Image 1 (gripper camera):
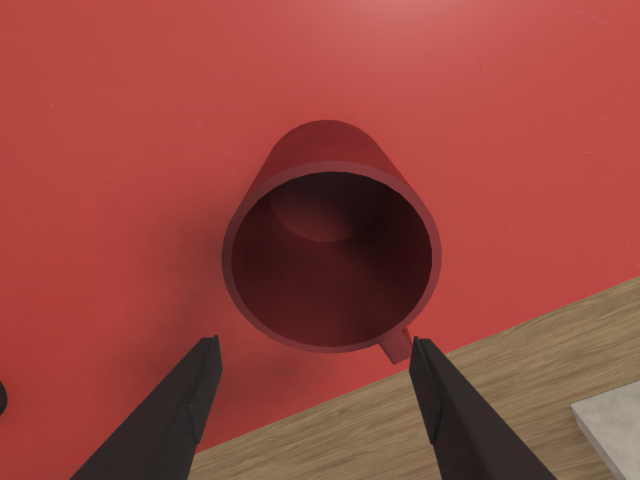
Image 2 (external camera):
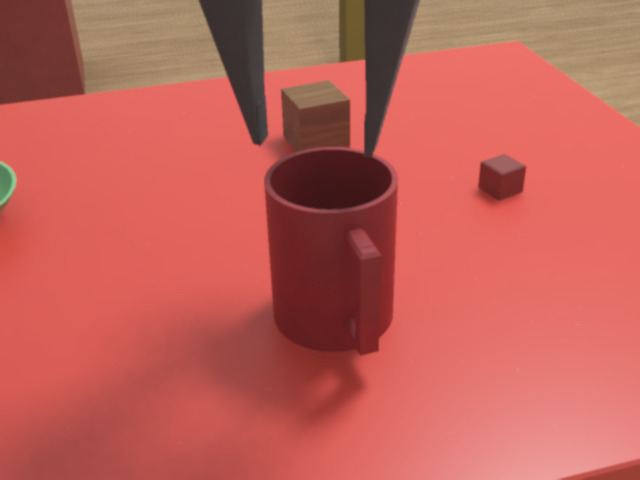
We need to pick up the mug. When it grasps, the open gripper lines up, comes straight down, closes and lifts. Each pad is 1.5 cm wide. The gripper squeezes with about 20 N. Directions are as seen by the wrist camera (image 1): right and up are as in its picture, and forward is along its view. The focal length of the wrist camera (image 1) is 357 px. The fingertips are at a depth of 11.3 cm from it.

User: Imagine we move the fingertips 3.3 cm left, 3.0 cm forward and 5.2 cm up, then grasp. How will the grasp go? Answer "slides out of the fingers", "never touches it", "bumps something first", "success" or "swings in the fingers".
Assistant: success

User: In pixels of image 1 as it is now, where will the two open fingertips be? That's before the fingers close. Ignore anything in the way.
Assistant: (159, 197) and (310, 199)

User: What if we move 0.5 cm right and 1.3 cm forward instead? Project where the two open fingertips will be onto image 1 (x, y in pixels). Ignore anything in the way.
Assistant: (245, 341) and (416, 342)

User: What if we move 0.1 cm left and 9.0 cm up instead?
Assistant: (219, 68) and (409, 70)

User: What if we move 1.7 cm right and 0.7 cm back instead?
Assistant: (273, 360) and (476, 361)

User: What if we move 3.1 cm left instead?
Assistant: (121, 352) and (311, 353)
